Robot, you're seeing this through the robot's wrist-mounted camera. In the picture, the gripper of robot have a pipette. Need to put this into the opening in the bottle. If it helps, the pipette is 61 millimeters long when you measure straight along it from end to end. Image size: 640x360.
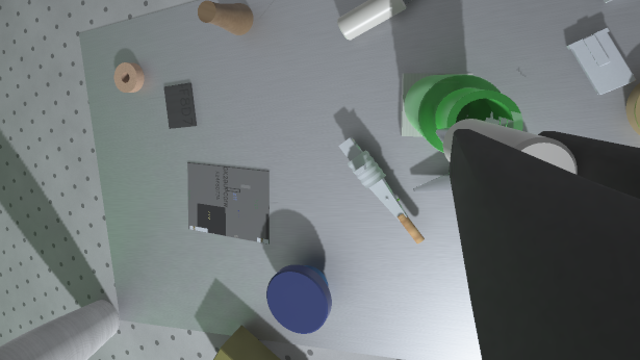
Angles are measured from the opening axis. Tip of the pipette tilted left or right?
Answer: Left
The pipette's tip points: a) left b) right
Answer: a
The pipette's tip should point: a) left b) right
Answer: b
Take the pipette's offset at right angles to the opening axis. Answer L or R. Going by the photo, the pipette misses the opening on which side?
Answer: L
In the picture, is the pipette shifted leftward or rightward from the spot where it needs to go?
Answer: It's shifted leftward.
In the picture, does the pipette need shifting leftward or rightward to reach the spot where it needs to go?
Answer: It needs shifting rightward.
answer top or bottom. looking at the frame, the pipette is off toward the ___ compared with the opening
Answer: bottom
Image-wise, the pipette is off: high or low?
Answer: Low
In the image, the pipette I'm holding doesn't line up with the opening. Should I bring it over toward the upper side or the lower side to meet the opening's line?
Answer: upper
